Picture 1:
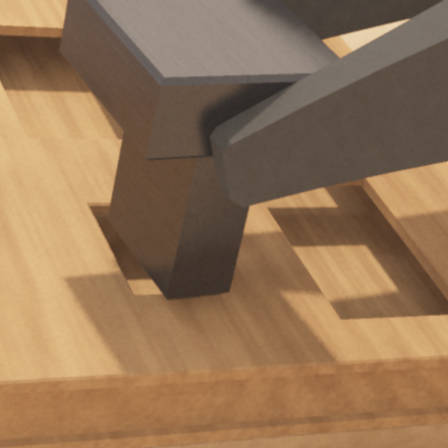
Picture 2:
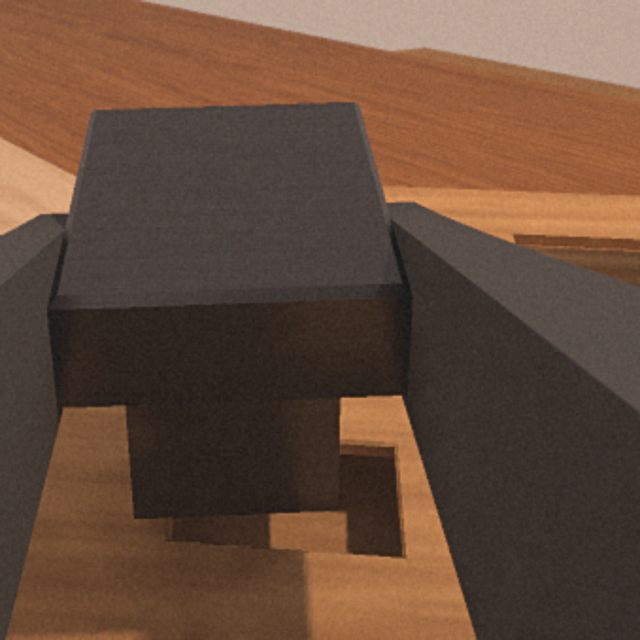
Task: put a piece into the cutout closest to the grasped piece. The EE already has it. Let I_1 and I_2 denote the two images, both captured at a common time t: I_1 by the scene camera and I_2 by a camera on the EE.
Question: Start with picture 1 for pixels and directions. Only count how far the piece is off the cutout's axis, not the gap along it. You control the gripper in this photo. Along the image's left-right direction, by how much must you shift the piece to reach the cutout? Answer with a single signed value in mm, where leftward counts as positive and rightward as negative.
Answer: +3.0 mm

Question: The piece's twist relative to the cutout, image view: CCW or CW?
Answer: CCW

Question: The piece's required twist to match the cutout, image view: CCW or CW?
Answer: CW

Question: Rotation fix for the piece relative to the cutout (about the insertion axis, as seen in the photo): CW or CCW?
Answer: CW

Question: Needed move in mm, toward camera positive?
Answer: -6.6 mm
